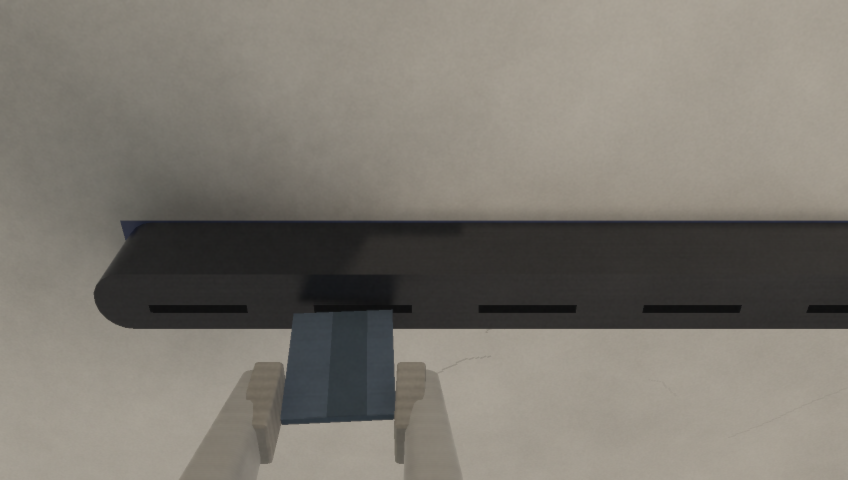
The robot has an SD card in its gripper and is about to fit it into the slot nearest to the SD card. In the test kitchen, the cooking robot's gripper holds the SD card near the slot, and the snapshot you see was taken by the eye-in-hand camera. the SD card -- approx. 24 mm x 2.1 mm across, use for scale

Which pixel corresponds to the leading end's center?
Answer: (343, 314)
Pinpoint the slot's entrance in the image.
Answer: (362, 308)
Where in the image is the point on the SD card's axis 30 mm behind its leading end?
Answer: (339, 412)
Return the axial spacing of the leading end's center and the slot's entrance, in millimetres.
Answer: 2.6 mm
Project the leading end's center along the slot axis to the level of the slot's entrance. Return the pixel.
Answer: (344, 307)
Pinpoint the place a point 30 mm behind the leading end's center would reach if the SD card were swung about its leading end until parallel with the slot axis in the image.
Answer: (329, 404)
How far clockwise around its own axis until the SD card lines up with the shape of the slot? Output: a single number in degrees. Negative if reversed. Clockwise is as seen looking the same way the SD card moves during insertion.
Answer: 0
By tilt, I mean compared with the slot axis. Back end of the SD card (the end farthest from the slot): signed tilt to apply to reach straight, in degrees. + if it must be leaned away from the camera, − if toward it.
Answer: -4°
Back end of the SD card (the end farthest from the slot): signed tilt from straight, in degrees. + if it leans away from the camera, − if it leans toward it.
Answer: 4°
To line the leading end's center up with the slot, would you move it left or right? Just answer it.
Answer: Right
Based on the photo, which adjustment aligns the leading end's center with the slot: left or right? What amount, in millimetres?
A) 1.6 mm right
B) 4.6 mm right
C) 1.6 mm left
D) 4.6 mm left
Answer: B
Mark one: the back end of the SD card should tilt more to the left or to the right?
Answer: left
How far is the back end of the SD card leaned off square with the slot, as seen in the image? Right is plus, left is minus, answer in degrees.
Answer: 4°
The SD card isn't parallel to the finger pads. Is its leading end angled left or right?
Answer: Left
